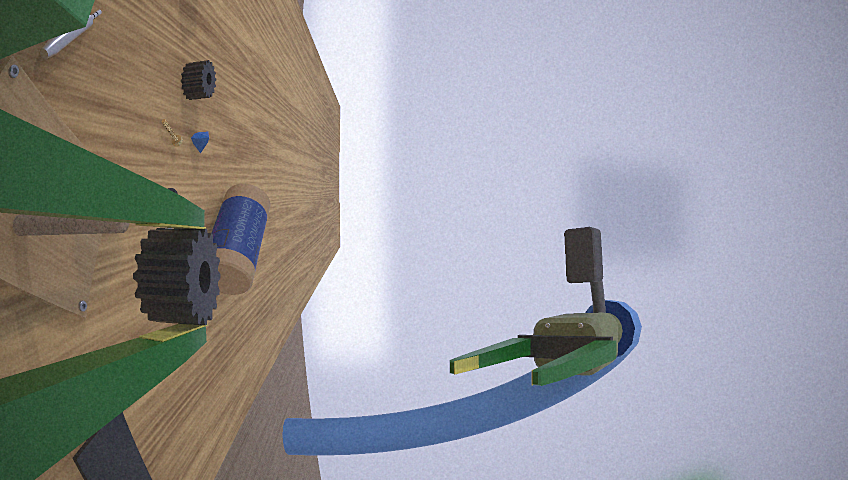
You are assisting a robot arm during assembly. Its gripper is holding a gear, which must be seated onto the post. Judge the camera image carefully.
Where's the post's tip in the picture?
(124, 220)
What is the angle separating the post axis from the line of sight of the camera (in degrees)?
54
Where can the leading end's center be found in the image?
(156, 275)
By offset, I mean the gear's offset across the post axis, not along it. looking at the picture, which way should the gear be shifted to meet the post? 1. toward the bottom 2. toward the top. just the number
2
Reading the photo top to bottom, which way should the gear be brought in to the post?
Toward the top
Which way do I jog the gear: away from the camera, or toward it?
toward
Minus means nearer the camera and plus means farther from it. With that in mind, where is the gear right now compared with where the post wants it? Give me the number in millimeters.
+3.0 mm
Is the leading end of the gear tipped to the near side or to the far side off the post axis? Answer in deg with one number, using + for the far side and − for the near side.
-3
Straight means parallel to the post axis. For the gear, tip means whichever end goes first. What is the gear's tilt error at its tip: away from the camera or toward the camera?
The tip is off by 3° toward the camera.
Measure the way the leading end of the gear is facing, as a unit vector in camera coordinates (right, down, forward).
[-0.99, -0.01, -0.17]
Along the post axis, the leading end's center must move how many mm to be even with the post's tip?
13.1 mm
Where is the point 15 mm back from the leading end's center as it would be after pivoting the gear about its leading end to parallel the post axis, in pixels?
(189, 275)
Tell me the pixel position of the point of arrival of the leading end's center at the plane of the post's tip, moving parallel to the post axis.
(129, 274)
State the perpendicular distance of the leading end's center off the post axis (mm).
20.7
